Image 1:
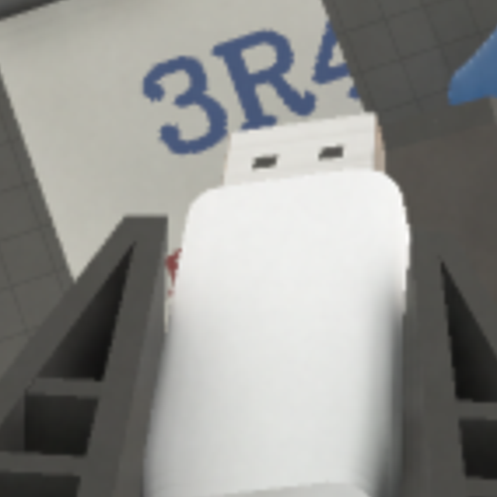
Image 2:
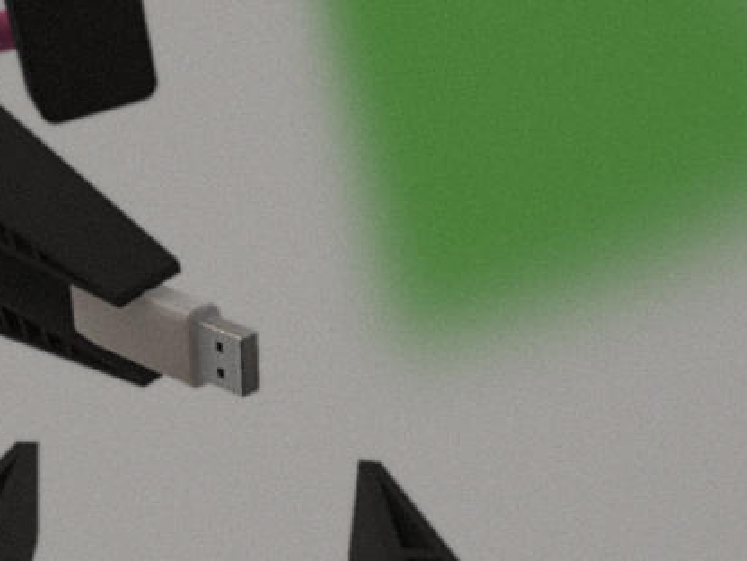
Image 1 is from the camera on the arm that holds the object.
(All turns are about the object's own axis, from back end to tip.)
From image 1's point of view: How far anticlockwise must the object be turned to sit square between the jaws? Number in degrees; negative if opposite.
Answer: -14
